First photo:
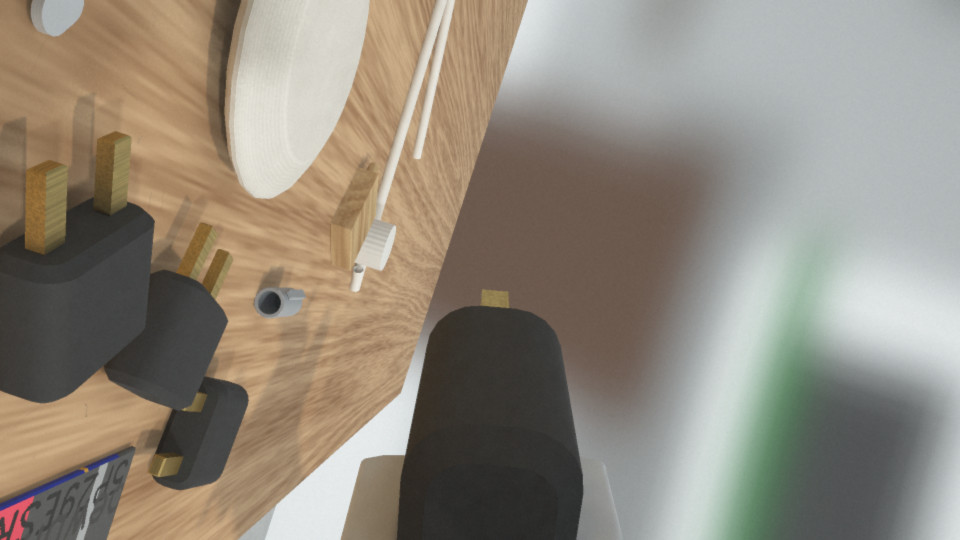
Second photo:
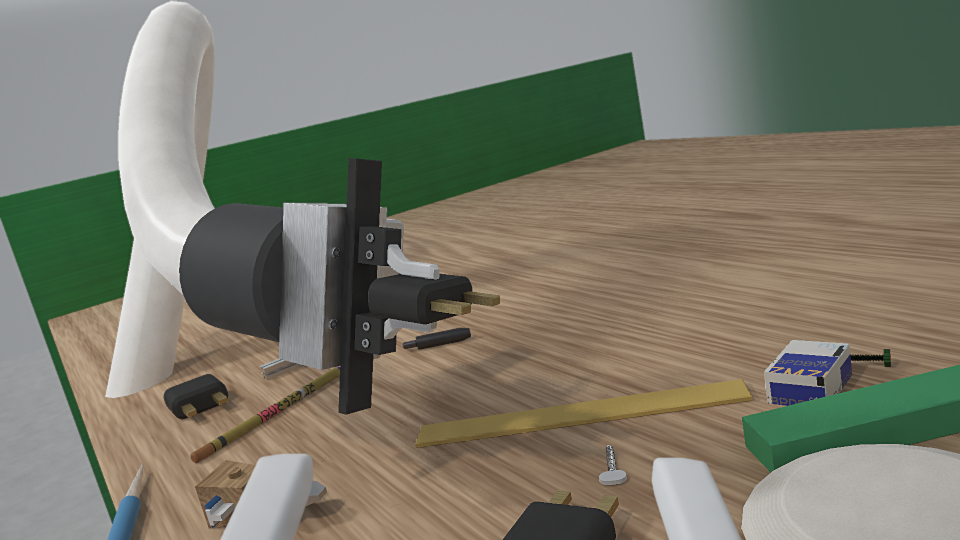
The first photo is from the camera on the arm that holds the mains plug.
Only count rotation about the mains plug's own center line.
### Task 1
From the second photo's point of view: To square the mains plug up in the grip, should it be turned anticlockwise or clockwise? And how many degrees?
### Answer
clockwise, 4.6 degrees

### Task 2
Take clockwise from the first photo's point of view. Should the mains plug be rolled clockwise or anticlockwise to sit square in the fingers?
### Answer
anticlockwise
